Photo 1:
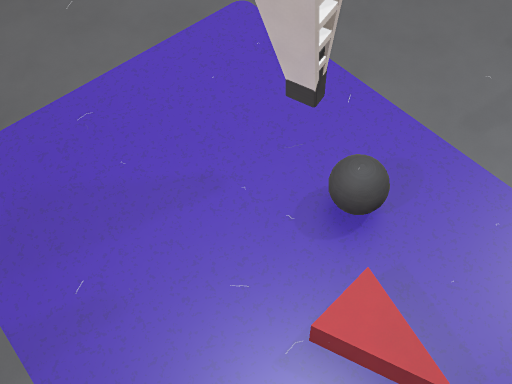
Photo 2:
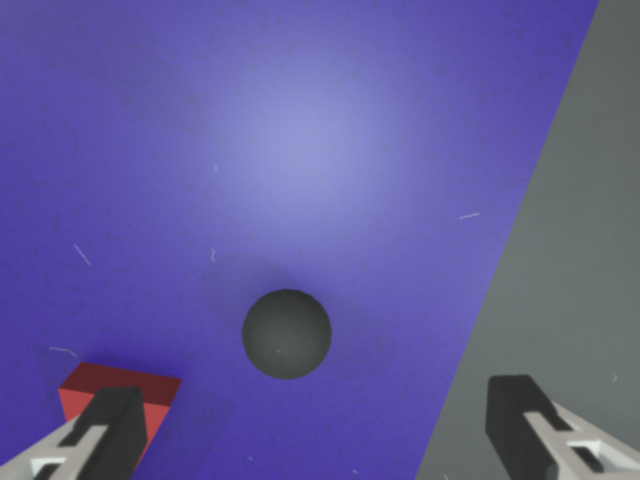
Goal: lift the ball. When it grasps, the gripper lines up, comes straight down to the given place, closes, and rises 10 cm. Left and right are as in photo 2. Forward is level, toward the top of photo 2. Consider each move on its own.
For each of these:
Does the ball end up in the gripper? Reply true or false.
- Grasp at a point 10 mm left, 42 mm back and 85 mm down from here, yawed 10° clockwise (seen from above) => false
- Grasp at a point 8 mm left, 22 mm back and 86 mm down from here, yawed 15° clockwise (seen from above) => true
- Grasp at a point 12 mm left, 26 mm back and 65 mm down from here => false
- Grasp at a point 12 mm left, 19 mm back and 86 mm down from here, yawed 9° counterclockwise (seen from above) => true
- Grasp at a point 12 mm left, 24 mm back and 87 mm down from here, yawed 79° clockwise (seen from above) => true
